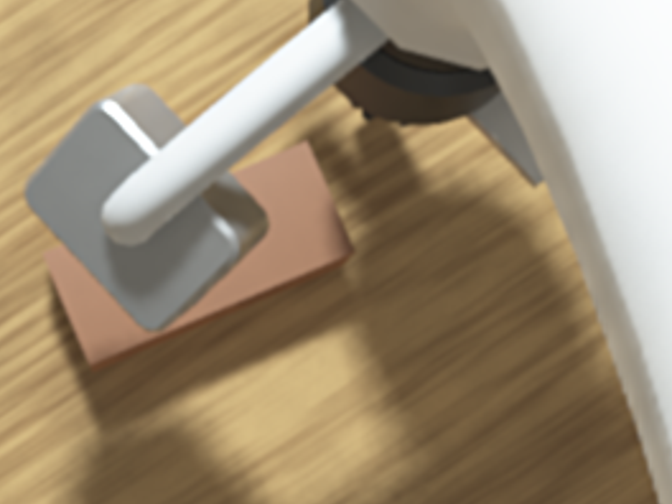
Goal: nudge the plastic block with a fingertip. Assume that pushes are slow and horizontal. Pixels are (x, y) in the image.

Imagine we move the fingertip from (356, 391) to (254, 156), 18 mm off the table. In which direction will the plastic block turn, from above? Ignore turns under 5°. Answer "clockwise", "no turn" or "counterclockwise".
counterclockwise

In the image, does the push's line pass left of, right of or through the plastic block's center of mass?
Right of it

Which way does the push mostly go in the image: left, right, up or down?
up
